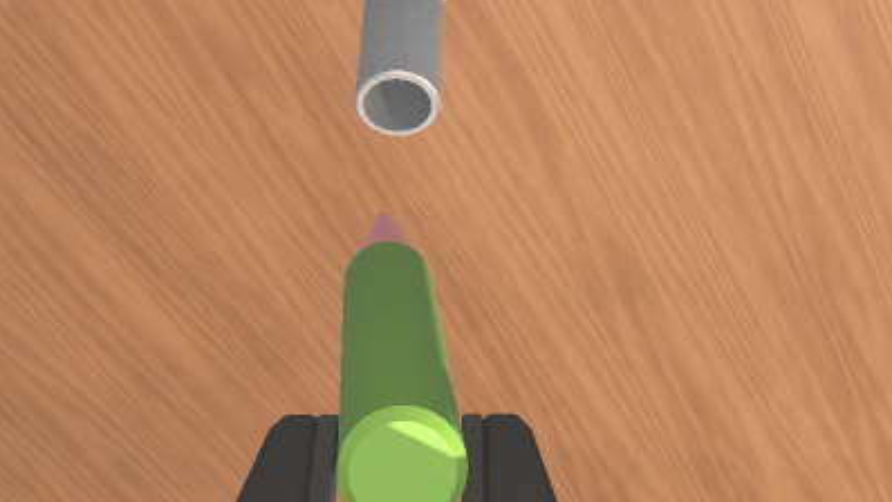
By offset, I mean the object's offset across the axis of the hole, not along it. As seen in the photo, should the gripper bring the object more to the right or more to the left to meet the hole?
It should bring it more to the right.
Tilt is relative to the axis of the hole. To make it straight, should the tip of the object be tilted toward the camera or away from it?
The tip should be tilted 33° toward the camera.
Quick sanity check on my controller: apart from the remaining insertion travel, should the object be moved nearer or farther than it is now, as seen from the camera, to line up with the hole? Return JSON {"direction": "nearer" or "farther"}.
{"direction": "farther"}
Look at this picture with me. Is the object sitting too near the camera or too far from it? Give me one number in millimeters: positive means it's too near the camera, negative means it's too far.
+3.5 mm
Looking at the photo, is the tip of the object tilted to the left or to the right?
To the left.
